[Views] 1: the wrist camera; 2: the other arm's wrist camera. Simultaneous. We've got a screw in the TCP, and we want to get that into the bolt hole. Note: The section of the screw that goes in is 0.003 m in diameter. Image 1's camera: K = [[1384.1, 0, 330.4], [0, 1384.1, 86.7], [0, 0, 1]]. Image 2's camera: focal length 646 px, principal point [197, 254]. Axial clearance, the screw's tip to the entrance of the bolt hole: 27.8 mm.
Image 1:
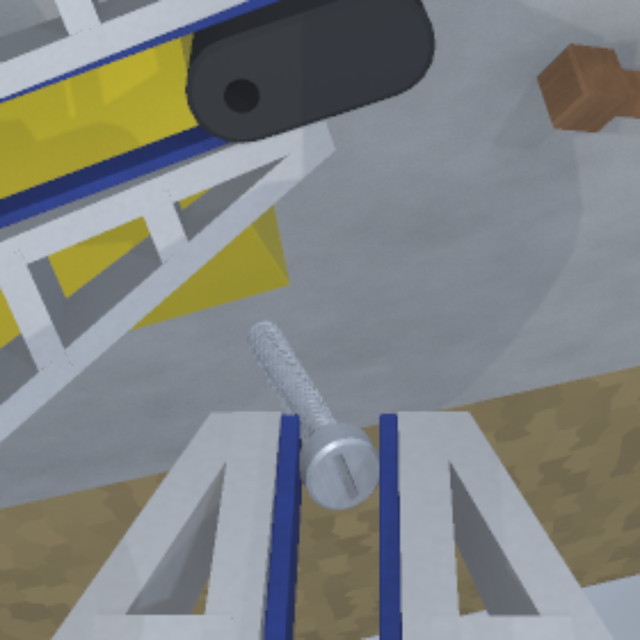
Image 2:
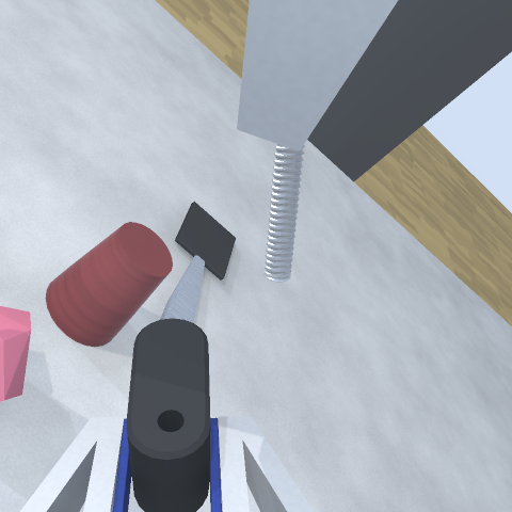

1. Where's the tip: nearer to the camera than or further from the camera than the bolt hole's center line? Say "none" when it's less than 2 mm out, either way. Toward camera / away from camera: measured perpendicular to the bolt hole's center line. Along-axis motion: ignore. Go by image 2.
none

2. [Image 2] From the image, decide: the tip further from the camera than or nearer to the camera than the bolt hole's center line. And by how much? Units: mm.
nearer, 1.5 mm

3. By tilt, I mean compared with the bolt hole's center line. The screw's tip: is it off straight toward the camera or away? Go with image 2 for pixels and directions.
Toward, by 14°.

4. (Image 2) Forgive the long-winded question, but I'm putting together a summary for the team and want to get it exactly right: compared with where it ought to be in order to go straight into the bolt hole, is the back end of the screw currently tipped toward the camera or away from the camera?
Away
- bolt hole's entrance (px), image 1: [241, 96]
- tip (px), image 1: [263, 335]
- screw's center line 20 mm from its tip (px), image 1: [332, 454]
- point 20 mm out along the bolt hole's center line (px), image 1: [239, 169]
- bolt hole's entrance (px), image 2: [170, 420]
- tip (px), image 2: [277, 276]
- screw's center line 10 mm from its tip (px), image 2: [285, 188]
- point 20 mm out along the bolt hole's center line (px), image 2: [166, 315]
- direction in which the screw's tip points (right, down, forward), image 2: [-0.04, 0.91, 0.41]
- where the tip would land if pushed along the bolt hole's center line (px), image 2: [261, 433]
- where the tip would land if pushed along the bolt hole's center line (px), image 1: [261, 206]

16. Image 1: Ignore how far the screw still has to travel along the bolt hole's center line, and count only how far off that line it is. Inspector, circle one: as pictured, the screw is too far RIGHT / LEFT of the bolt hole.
Right

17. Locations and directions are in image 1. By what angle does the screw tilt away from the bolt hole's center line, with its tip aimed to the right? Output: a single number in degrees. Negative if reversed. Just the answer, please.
-14

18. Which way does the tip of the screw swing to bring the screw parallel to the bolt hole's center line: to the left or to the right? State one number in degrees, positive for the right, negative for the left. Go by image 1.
14
